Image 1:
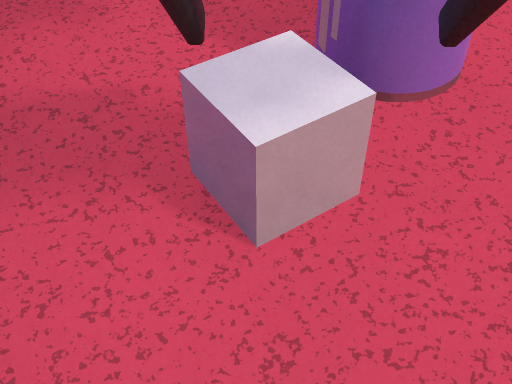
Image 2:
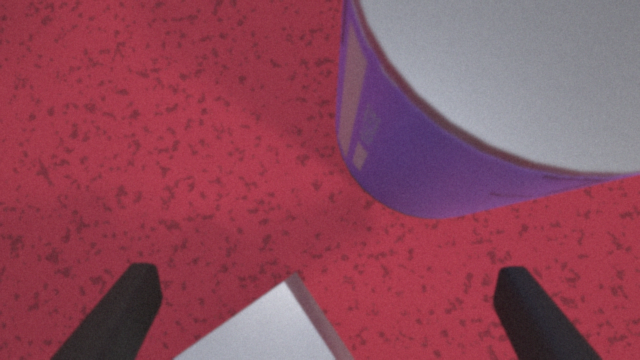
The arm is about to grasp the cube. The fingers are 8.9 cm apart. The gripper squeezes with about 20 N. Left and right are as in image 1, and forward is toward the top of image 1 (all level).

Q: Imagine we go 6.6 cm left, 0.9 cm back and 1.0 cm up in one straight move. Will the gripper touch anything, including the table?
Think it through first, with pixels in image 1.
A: Path of the gripper's tip: [321, 28] to [141, 16]
Height above the table: 5.0 cm to 6.0 cm
Nothing is in the way.
Answer: No.
